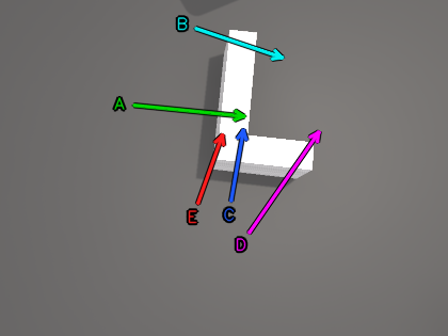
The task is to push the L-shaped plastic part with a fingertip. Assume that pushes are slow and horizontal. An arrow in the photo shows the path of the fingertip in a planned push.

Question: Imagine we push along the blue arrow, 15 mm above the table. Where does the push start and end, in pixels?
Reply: From (231, 200) to (243, 130)

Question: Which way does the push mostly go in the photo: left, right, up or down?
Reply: up

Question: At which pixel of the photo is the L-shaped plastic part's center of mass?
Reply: (246, 120)

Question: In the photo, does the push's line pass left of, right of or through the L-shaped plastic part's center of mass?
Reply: Through it

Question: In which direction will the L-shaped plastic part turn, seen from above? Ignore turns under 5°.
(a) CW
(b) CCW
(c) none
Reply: c
